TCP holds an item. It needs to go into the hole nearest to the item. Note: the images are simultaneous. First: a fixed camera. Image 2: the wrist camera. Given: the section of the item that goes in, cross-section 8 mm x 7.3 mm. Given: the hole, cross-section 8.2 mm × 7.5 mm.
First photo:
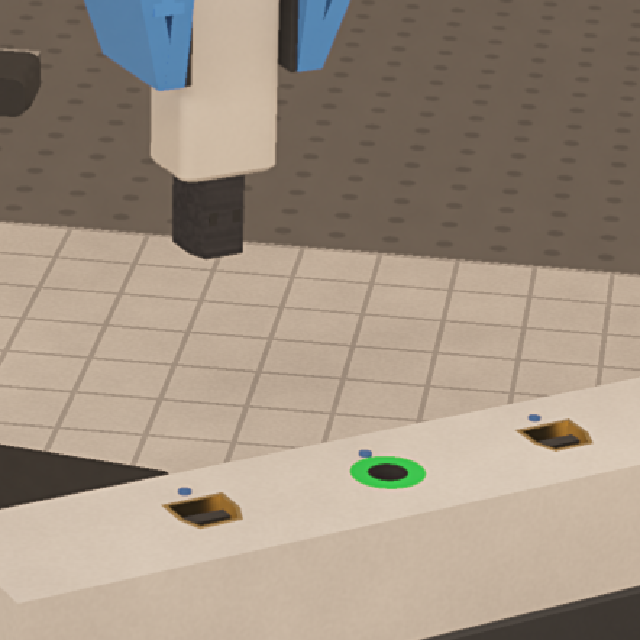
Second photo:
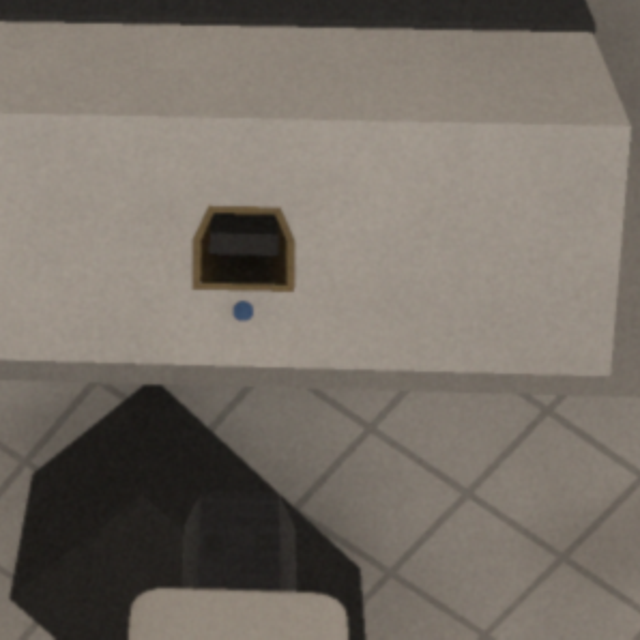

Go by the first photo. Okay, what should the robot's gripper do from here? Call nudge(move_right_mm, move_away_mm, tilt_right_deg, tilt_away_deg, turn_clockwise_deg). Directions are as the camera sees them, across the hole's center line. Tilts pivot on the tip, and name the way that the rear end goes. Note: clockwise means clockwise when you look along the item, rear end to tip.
nudge(0.0, 0.1, 0, 0, 0)
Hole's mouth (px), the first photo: [206, 511]
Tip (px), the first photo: [211, 247]
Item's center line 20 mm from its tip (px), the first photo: [213, 106]
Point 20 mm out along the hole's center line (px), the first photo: [208, 380]
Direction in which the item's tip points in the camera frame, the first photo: [-0.07, 0.89, 0.45]
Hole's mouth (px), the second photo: [243, 248]
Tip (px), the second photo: [239, 532]
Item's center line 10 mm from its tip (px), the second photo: [238, 631]
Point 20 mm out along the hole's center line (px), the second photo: [241, 375]
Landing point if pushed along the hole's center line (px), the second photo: [244, 248]
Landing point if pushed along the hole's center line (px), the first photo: [206, 511]
